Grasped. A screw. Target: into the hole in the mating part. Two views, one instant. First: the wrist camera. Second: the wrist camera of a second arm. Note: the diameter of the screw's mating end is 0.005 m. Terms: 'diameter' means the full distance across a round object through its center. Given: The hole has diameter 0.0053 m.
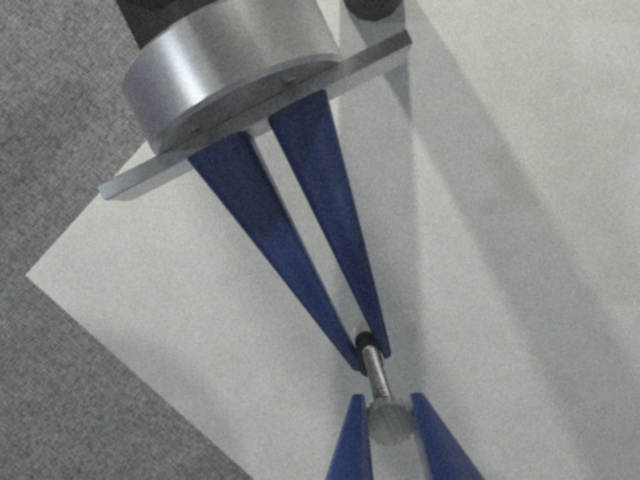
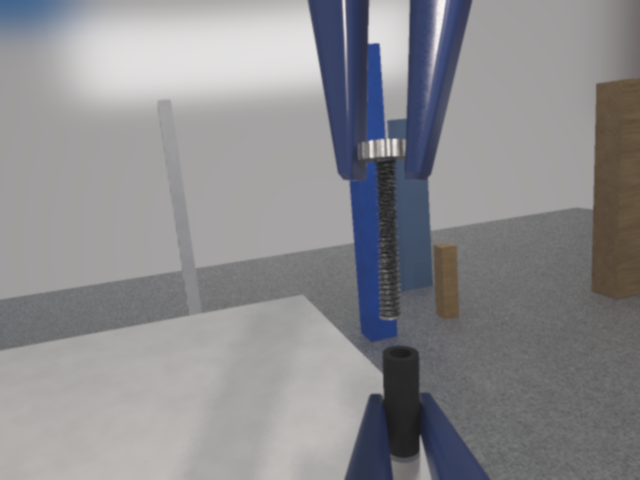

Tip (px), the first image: (370, 352)
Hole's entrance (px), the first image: (370, 365)
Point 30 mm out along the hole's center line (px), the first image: (377, 403)
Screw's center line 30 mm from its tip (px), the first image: (385, 406)
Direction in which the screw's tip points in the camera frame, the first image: [-0.04, -0.24, 0.97]
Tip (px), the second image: (390, 317)
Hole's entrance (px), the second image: (400, 353)
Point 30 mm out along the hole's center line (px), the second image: (398, 229)
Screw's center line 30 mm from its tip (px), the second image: (386, 179)
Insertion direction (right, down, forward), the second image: [0.05, 0.98, 0.20]
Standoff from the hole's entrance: 12.1 mm
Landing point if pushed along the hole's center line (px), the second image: (391, 369)
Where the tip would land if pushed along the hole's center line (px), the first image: (367, 340)
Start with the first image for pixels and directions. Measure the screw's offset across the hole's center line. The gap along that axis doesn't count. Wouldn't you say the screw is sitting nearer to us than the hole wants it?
Yes
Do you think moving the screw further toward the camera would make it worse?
Yes
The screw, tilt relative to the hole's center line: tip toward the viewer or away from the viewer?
Toward
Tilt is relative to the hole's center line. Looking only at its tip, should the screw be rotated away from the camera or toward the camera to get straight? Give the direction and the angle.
Away from the camera, 9°
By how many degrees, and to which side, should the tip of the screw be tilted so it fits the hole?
2° to the right
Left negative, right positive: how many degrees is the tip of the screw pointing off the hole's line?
-2°
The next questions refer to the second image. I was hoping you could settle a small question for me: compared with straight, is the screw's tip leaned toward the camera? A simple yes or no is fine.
Yes
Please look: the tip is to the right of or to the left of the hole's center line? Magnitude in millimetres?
Left, 2.1 mm
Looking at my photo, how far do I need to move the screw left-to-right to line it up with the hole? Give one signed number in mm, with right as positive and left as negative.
+2.1 mm
